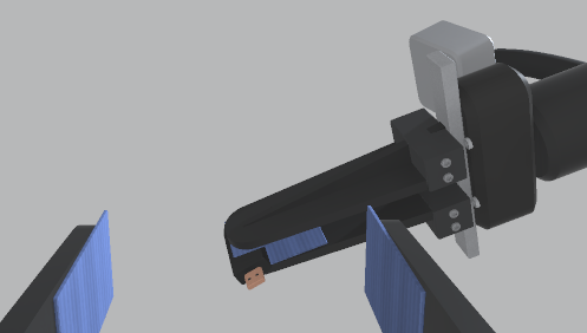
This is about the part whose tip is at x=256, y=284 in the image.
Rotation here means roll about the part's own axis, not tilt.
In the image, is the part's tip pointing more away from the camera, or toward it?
toward

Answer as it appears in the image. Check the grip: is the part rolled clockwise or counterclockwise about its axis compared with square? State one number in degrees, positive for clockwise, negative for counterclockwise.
-12.6
